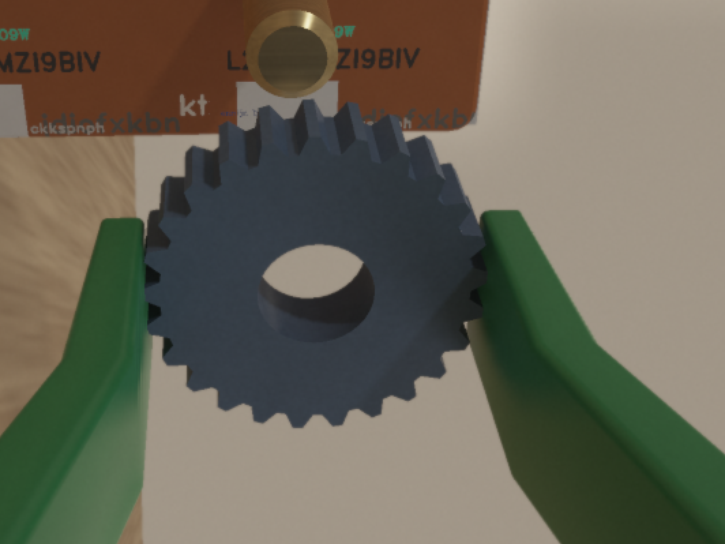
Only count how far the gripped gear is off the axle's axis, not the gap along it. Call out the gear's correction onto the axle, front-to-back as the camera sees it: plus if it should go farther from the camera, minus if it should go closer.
-17.7 mm
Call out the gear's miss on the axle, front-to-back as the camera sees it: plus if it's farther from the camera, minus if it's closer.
+17.7 mm
